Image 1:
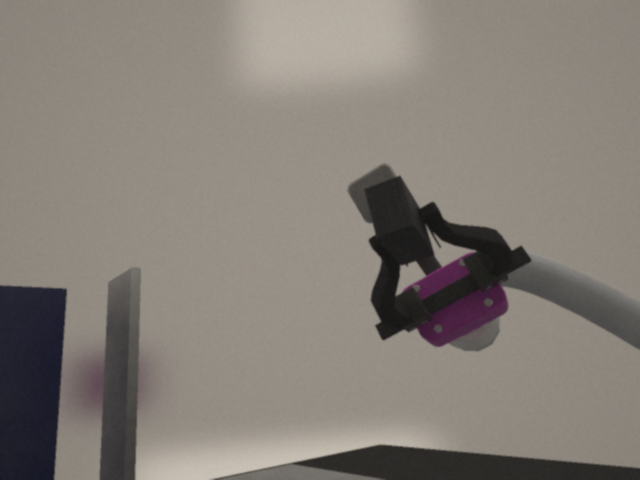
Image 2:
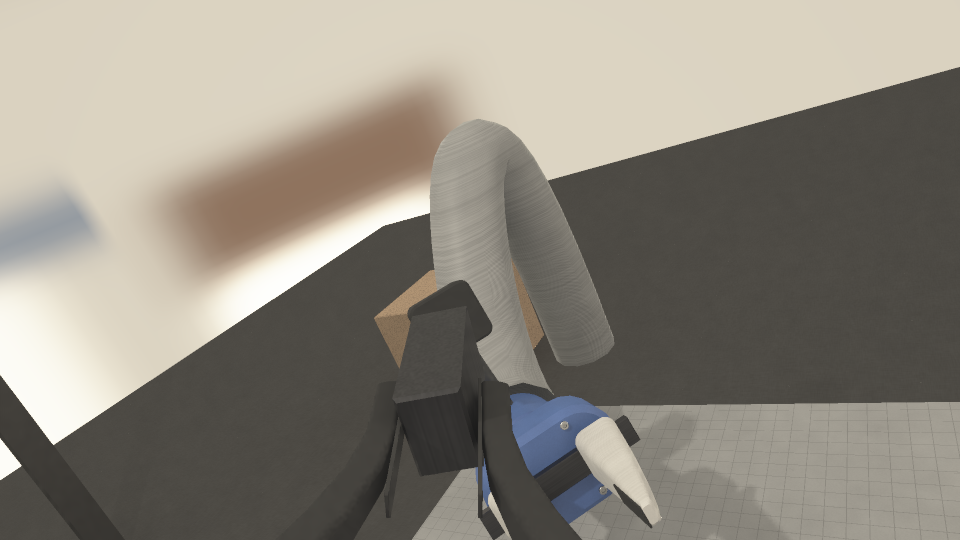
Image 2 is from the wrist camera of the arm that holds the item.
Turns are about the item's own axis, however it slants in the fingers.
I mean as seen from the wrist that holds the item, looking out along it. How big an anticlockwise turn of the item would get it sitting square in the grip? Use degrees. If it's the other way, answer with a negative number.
-12.9
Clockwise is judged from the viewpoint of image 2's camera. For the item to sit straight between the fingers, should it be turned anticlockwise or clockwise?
clockwise
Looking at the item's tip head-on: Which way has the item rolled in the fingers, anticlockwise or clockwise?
clockwise
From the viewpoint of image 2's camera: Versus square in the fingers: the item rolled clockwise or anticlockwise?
anticlockwise
